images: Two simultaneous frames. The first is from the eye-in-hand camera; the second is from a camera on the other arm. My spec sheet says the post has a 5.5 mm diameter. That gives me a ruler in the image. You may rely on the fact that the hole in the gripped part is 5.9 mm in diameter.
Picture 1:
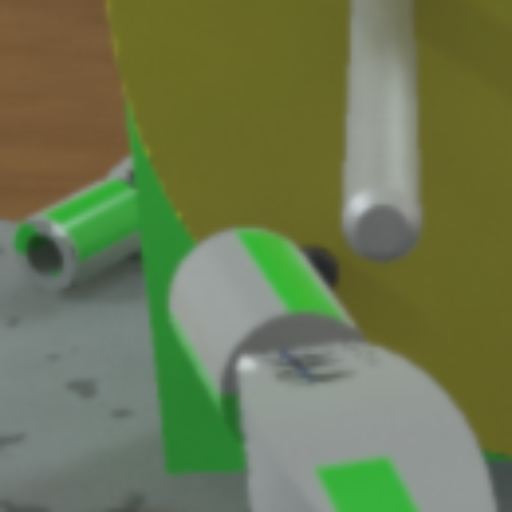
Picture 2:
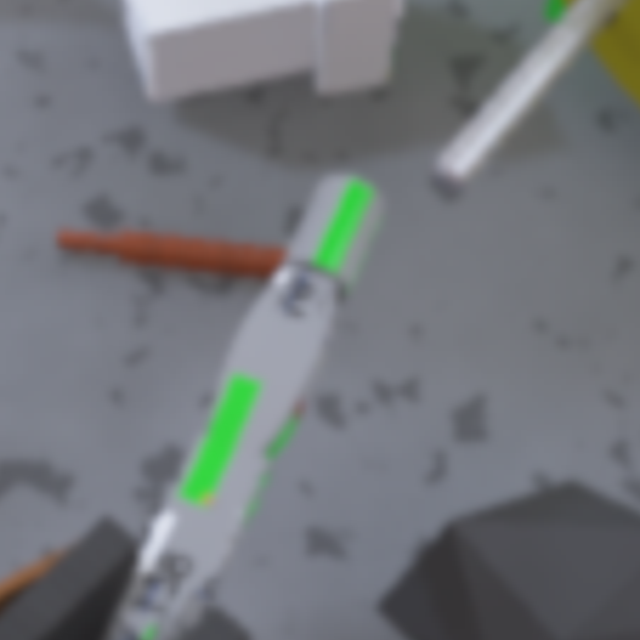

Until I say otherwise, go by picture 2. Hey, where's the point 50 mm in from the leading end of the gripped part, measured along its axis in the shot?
(221, 482)
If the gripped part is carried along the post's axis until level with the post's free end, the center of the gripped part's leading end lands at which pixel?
(389, 155)
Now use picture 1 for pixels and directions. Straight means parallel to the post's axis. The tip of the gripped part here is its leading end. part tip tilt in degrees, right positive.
-15.2
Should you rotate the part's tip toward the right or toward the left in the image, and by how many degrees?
Toward the right, 15.2°
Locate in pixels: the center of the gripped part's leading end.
(243, 299)
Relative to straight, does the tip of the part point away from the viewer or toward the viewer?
away
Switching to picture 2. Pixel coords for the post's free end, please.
(443, 181)
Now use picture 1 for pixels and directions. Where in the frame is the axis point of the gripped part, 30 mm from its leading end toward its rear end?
(358, 479)
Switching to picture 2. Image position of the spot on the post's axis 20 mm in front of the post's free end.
(362, 274)
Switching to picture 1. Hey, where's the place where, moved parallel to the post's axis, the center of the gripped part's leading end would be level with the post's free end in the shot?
(249, 248)
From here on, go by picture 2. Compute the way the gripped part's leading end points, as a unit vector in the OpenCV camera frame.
[0.40, -0.80, 0.45]
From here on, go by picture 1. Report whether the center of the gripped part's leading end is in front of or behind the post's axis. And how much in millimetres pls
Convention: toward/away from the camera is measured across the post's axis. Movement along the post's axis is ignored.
Behind, 2.3 mm
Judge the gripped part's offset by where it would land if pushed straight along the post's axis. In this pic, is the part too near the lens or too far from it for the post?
Too far
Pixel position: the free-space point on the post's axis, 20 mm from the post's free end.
(381, 341)
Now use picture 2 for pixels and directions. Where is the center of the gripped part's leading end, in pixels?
(352, 197)
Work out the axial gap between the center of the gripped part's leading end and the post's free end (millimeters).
9.3 mm
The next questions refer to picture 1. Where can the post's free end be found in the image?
(382, 229)
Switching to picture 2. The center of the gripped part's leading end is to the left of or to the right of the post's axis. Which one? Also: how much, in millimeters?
Left, 8.4 mm
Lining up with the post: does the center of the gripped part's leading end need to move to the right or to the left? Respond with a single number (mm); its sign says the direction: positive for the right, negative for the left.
8.4
